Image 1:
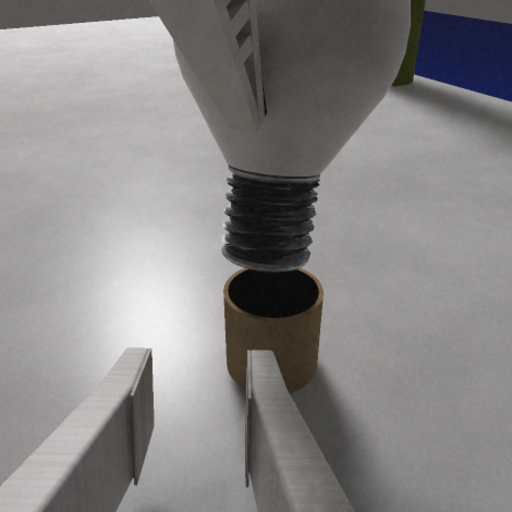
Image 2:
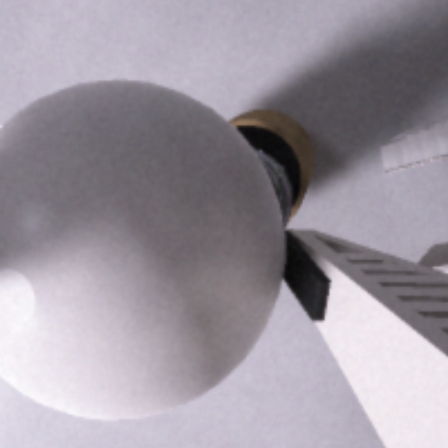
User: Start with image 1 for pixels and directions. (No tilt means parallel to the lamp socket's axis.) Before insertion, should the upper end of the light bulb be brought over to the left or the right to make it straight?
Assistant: left
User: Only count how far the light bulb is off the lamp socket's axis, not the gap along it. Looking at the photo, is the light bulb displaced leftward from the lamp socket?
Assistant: Yes
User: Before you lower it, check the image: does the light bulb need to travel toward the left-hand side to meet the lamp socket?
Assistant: No
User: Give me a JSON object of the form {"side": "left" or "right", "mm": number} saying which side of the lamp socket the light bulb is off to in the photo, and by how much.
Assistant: {"side": "left", "mm": 2.6}
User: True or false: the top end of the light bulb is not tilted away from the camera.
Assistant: False
